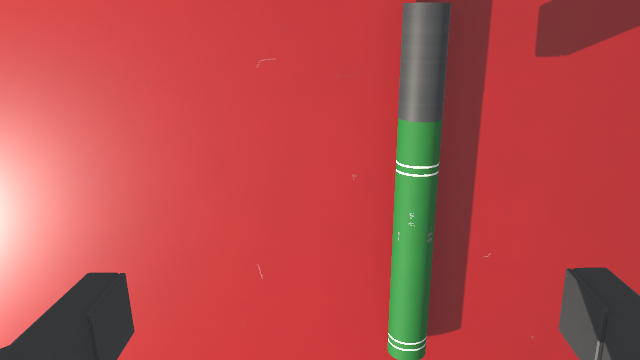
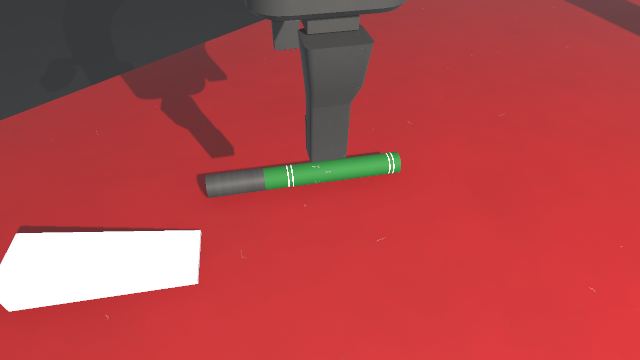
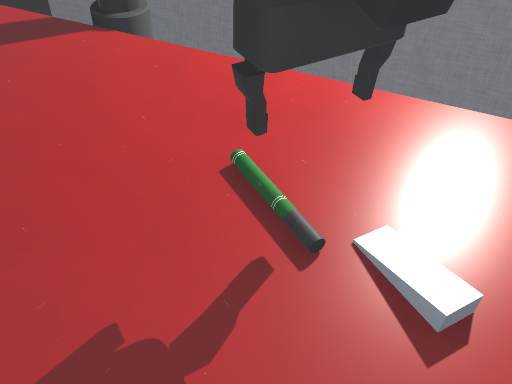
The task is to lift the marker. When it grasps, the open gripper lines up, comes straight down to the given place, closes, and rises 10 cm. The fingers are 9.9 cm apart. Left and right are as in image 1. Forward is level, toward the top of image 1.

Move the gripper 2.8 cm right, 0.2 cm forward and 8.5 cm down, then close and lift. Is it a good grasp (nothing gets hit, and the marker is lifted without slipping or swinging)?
Yes

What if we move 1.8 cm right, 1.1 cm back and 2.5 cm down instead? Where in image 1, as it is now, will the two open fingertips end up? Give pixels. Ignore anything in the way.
(229, 292) and (584, 289)

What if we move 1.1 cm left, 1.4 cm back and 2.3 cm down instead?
(129, 304) and (482, 302)
